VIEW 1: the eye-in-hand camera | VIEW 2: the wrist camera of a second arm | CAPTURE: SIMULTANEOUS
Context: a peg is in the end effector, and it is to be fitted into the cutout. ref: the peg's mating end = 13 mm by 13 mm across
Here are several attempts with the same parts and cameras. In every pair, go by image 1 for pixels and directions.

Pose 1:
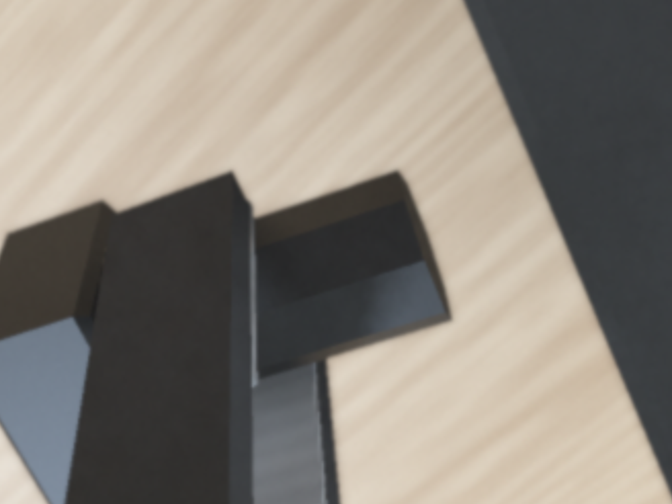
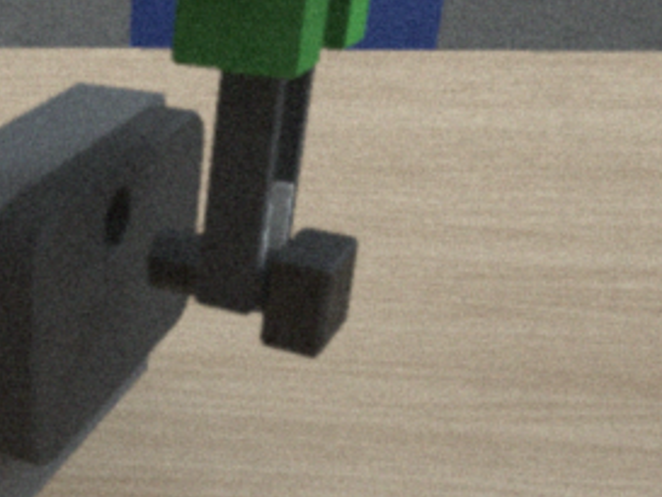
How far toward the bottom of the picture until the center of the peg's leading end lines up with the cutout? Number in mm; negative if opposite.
4.6
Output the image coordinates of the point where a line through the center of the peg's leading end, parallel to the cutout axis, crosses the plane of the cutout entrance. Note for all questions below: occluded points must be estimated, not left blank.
[547, 200]
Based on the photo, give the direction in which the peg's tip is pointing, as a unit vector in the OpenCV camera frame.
[0.91, -0.33, -0.24]

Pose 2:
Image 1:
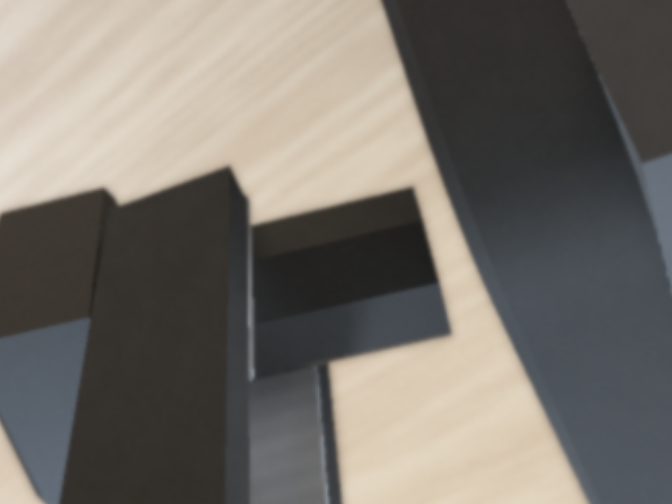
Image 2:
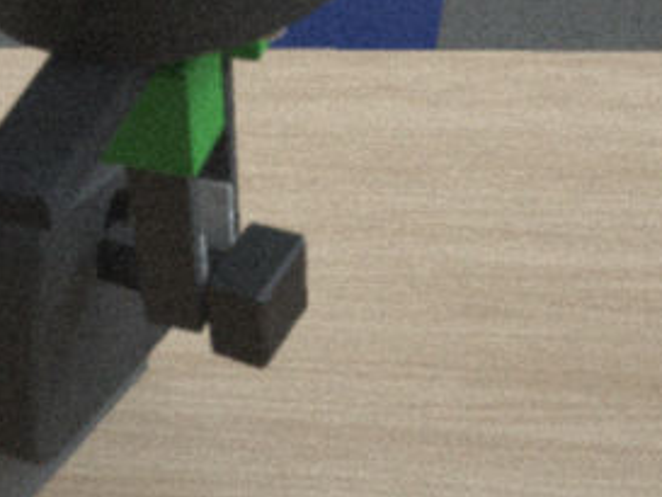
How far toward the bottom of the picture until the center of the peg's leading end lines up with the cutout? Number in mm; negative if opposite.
7.8
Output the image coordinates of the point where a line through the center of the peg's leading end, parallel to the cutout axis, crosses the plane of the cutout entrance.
[482, 245]
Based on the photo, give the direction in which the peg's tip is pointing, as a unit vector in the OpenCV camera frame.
[0.96, -0.25, -0.16]

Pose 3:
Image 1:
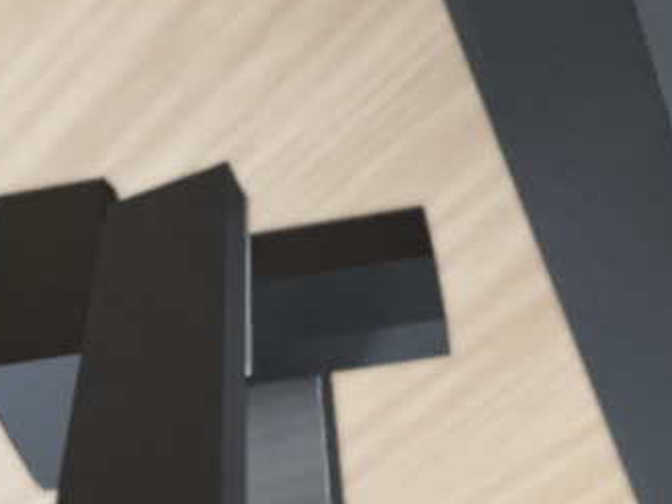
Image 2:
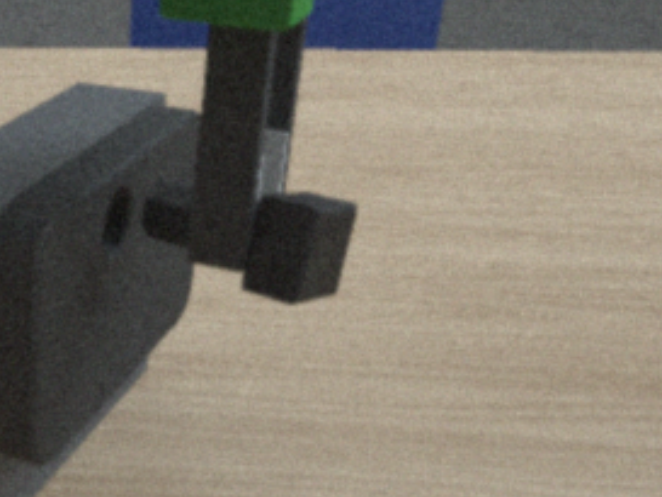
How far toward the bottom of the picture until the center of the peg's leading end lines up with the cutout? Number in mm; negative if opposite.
-3.3
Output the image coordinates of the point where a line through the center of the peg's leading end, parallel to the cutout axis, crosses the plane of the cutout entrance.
[537, 244]
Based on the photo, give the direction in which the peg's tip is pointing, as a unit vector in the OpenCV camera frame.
[0.97, -0.17, -0.14]

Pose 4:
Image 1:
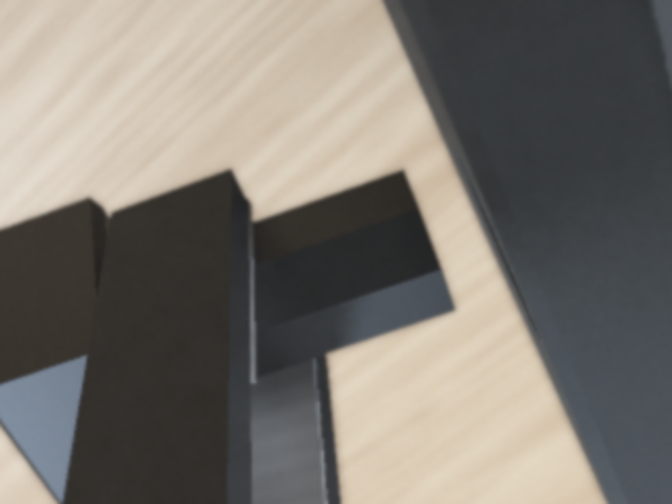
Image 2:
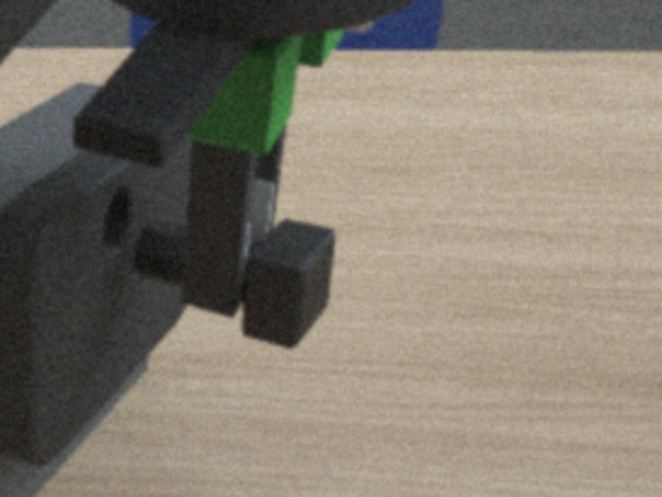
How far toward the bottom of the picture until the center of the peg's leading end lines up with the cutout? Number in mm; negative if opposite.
2.4
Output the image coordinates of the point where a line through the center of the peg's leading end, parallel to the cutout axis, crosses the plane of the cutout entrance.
[483, 217]
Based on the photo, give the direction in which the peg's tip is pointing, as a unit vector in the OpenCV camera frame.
[0.93, -0.34, -0.14]

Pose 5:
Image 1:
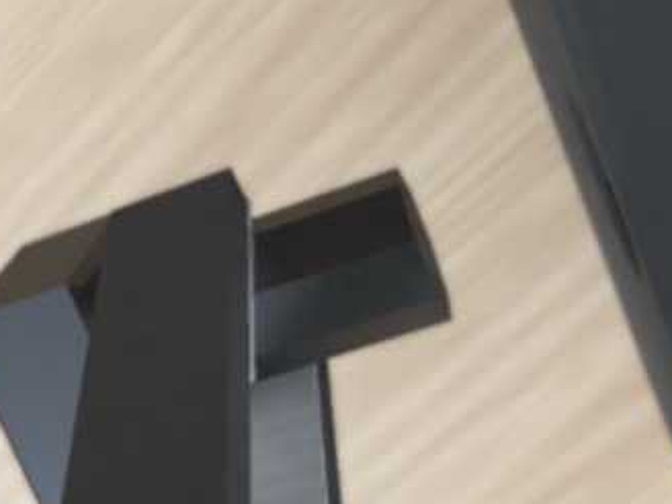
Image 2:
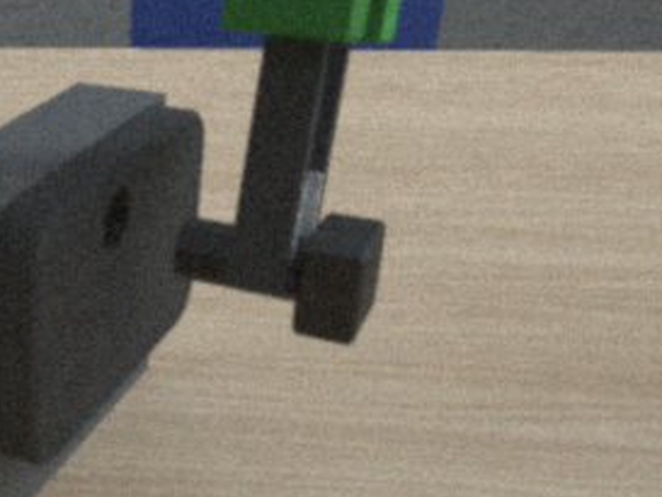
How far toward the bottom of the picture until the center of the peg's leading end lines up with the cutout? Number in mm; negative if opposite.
0.0
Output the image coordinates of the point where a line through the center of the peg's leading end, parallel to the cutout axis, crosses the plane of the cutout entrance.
[599, 183]
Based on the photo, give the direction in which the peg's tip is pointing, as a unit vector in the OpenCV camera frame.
[0.91, -0.34, -0.25]

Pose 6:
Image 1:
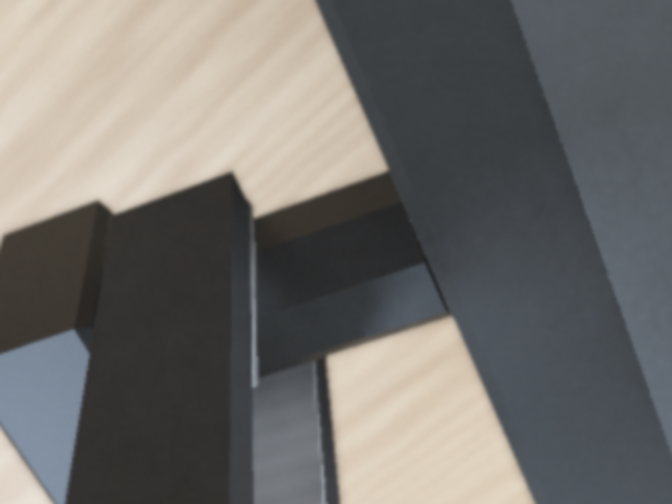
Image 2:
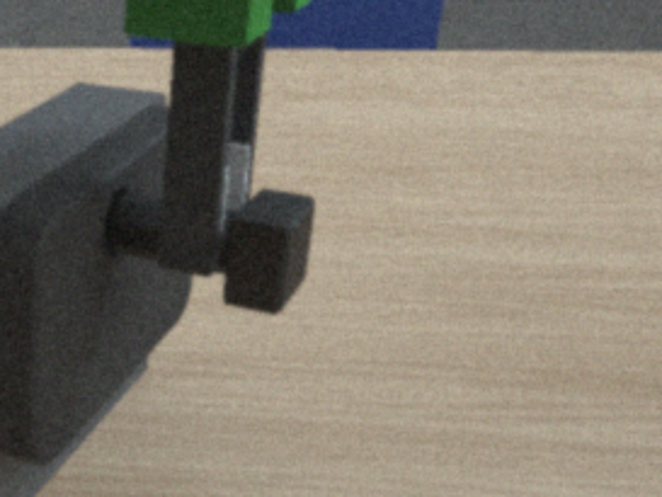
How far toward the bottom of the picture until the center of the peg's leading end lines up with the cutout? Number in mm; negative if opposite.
0.0
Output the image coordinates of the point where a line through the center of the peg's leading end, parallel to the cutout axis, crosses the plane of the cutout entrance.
[434, 238]
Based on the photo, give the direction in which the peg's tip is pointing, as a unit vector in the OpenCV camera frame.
[0.91, -0.34, -0.25]
